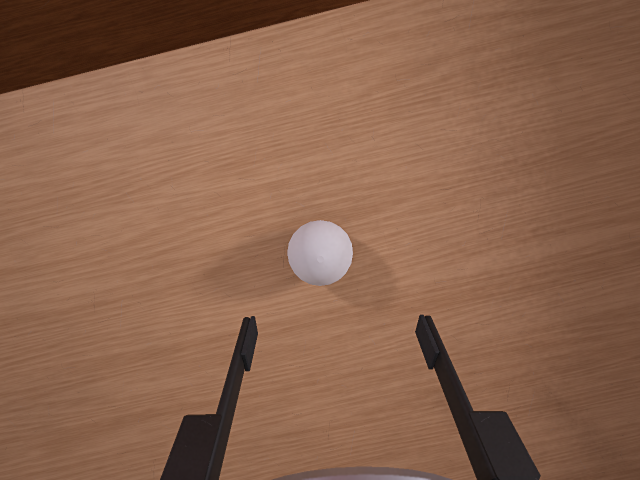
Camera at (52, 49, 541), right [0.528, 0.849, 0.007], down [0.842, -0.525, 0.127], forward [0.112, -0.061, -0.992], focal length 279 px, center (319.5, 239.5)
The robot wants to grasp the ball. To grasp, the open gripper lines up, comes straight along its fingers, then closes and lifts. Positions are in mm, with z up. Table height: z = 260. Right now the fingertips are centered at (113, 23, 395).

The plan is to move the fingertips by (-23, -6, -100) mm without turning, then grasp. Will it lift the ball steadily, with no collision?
Yes.

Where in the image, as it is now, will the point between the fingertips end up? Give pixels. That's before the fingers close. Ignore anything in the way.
(310, 258)

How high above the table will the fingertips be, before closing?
35 mm
